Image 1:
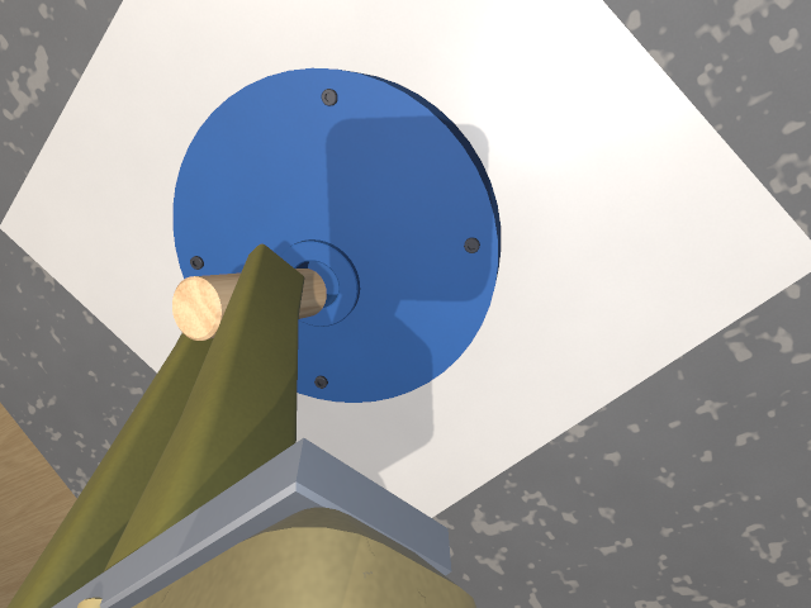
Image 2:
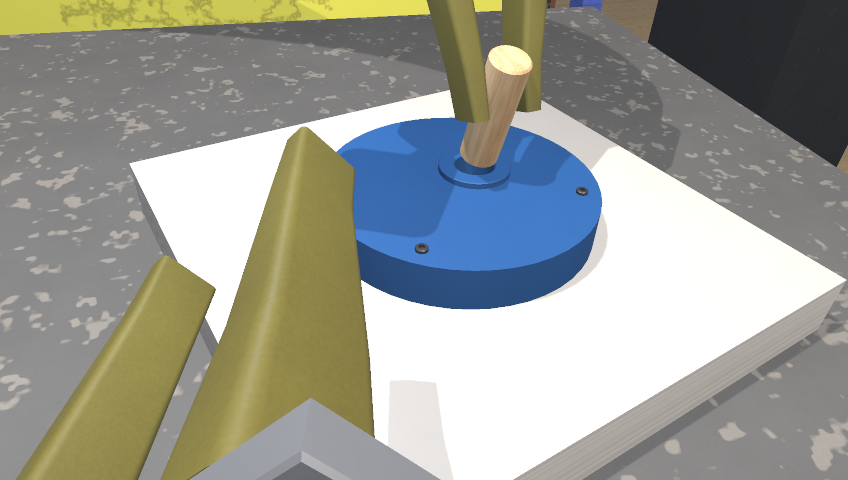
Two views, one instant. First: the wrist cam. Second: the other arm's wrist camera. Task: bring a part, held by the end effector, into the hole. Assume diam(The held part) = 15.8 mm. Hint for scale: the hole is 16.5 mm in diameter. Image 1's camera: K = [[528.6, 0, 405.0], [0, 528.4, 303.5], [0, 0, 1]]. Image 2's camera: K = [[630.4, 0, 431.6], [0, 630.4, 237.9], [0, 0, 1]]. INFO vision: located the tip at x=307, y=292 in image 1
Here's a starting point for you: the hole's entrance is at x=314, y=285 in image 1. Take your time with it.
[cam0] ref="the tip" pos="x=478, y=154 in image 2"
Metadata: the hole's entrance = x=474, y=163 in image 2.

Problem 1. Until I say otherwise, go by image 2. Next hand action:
Swing the part's tail end 9 degrees to the left and 15 degrees further from the camera, pivoting on its tip. Shift the part 0.1 cm to the left and 0.1 cm nearer to the camera. Then slide it straight in.
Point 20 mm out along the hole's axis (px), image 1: x=289, y=307
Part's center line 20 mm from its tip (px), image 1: x=267, y=298
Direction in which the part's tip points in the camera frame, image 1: [0.40, -0.10, 0.91]
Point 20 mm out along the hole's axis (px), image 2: x=479, y=119
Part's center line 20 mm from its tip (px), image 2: x=490, y=118
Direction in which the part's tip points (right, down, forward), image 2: [-0.18, 0.59, 0.79]
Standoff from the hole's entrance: 0.4 cm
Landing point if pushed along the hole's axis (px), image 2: x=477, y=163
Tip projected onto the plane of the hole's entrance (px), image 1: x=311, y=288
